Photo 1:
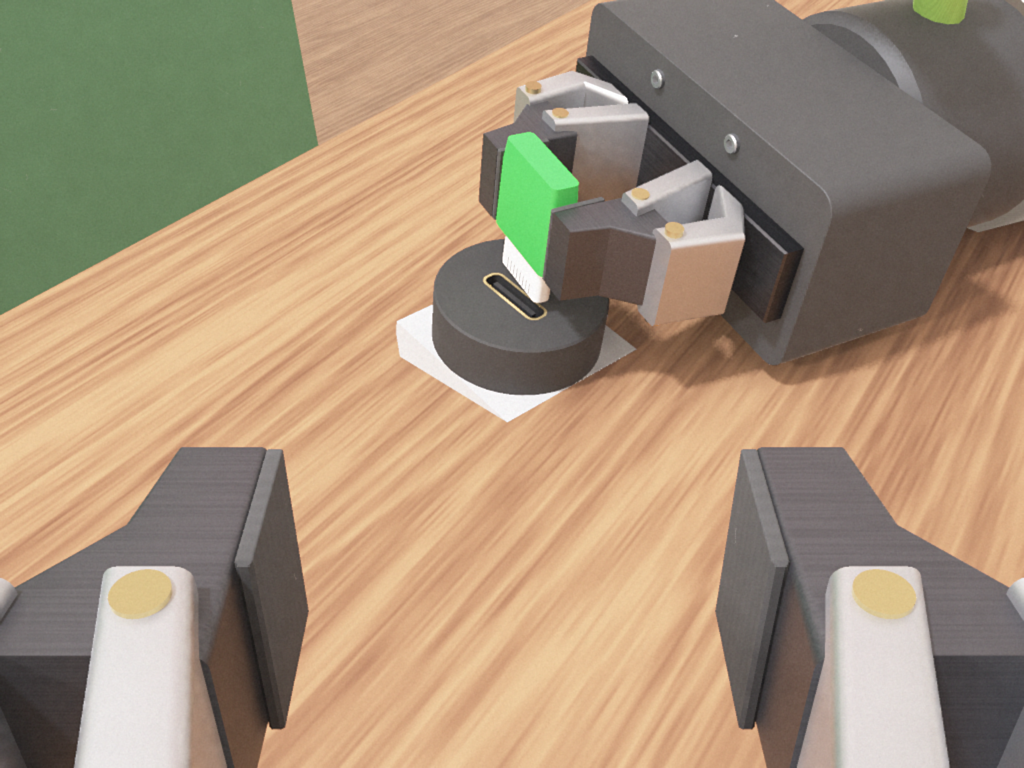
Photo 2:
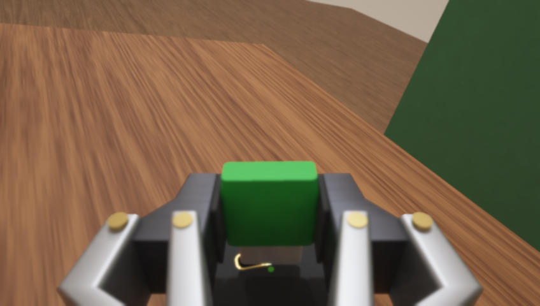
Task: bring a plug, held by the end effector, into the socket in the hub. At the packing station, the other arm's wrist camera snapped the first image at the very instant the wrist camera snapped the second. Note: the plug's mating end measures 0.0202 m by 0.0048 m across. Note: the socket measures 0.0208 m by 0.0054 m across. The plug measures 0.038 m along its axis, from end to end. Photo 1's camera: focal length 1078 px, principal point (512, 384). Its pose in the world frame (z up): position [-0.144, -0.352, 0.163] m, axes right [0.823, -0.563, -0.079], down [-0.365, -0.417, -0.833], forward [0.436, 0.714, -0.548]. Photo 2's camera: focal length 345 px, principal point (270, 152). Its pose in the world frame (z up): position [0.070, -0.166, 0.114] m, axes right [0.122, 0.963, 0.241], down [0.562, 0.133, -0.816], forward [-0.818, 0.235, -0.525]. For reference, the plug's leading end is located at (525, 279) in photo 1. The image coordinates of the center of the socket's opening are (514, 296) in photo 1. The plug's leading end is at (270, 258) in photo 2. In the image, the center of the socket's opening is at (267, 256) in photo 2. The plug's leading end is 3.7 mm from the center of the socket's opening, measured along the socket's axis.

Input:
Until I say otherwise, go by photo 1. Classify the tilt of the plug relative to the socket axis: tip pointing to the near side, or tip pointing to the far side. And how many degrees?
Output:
0.0°
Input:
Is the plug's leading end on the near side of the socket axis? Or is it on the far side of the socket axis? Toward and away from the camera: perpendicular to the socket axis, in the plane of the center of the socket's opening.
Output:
Far side
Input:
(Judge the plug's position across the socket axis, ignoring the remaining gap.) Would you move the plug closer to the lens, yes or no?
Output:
Yes
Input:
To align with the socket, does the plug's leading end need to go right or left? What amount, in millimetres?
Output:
Left, 2 mm
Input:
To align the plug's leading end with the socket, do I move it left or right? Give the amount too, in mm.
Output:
Left, 2 mm
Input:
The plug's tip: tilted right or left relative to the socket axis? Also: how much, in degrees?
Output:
Left, 1.1°
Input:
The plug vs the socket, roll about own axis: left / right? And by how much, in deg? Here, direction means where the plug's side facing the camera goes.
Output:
Left, 13.1°
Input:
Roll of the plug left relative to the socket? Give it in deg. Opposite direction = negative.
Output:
13.1
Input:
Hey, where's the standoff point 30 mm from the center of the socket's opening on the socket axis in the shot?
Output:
(525, 204)
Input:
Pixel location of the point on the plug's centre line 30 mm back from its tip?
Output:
(538, 187)
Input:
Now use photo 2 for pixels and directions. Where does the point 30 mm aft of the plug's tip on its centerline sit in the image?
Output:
(269, 192)
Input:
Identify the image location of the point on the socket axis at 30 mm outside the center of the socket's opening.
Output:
(266, 192)
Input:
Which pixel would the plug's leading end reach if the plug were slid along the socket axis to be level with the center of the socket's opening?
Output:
(270, 265)
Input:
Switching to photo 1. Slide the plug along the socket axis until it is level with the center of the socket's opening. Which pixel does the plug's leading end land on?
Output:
(523, 290)
